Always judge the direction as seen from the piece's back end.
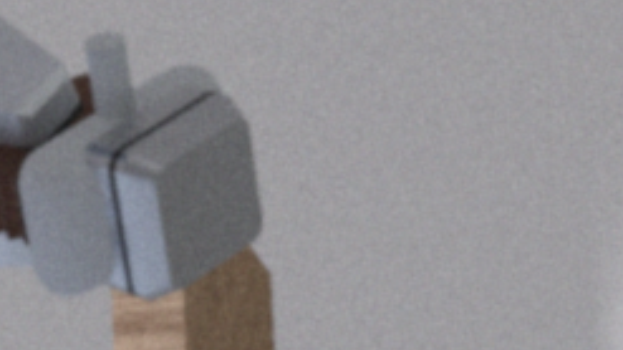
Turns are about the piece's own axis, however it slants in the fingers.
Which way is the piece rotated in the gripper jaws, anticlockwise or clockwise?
Anticlockwise

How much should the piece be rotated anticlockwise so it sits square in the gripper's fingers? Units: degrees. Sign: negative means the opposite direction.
-17
